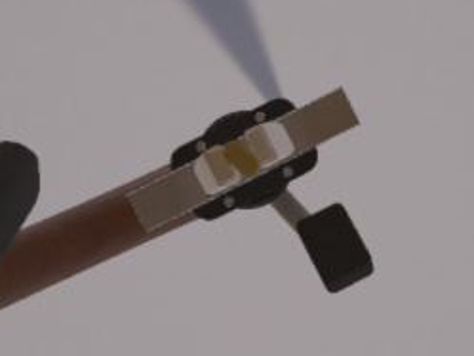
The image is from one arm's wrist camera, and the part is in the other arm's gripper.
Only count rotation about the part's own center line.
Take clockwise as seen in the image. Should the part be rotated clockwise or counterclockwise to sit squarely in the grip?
clockwise

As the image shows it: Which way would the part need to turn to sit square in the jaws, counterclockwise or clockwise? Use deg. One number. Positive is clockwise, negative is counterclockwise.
19

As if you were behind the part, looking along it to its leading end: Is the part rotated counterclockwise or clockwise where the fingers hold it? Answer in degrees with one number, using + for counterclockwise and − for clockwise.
-19

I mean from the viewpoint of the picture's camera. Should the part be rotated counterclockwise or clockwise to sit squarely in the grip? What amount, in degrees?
clockwise, 19°
